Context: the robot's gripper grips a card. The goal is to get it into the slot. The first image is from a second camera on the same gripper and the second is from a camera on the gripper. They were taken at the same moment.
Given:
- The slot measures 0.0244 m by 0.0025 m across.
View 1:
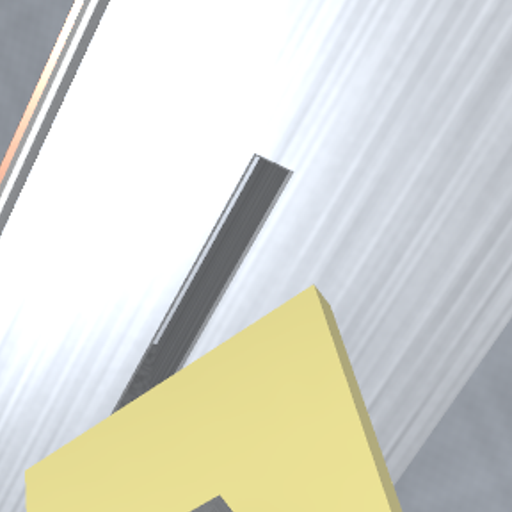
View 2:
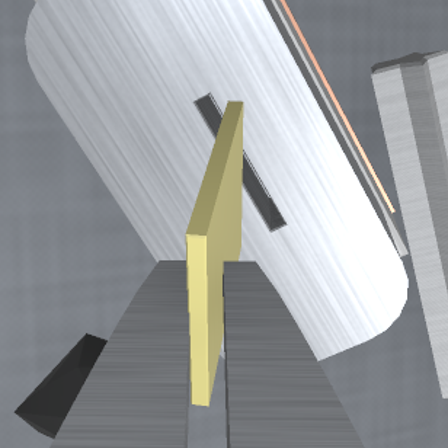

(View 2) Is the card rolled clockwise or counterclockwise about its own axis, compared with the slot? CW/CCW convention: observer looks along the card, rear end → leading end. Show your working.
Across its leading end, its midline runs from (227, 176) to (242, 177)
Matched to the slot, that would run from (228, 179) to (241, 174)
So it's rolled about 30° clockwise
Answer: Clockwise
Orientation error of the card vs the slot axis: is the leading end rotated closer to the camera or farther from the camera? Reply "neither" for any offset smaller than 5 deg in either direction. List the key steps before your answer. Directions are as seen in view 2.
If it were straight, the card would be seen about 23° from end-on
It's seen about 31° from end-on
Its rear end leans 31 - 23 = 8° farther from the camera, so its leading end points closer to the camera
Answer: Closer
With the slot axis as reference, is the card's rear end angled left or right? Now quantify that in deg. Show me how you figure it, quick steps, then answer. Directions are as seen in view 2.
Leading end at (235, 176)
30 mm back along its center line: (200, 315)
If it were straight, that would be at (230, 285)
The difference has a component of 29.7 px left
At about 9.27 px/mm, that's 29.7 / 9.27 = 3.2 mm
Its rear end leans asin(3.2 / 30) = 6° that way, so its leading end points right
Answer: Left, 6 deg
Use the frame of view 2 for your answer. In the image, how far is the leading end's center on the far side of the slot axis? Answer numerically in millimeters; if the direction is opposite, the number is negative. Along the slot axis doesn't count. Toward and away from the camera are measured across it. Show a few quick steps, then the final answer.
View 2: leading end at (235, 176), slot at (241, 165)
View 1: leading end at (174, 388), slot at (195, 303)
Let g be the gap along the axis, d the offset away from view 2's camera, and s the offset to the right in view 2
s ≈ -0.9 mm
In view 2 it looks 1.7 mm out along the axis: 0.37 g + 0.93 d + 0.01 s = 1.7
In view 1 it looks 5.9 mm out along the axis: 0.51 g - 0.57 d - 0.65 s = 5.9
Solving: g = 8.6 mm, d = -1.6 mm
Answer: -1.6
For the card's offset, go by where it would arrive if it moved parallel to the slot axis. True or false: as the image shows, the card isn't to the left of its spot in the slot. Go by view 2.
False
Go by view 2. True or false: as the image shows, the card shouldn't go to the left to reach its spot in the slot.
True
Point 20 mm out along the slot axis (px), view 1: (173, 467)
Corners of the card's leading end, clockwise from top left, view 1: (24, 469), (313, 282), (329, 304), (43, 487)
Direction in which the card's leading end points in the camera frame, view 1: [-0.11, -0.55, 0.83]
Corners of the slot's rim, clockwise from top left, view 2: (195, 102), (209, 94), (285, 224), (271, 230)
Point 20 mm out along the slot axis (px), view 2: (240, 222)
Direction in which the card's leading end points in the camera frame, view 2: [0.18, -0.51, 0.84]
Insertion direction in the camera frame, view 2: [0.07, -0.39, 0.92]
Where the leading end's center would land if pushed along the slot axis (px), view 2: (236, 155)
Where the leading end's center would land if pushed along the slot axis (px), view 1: (183, 322)
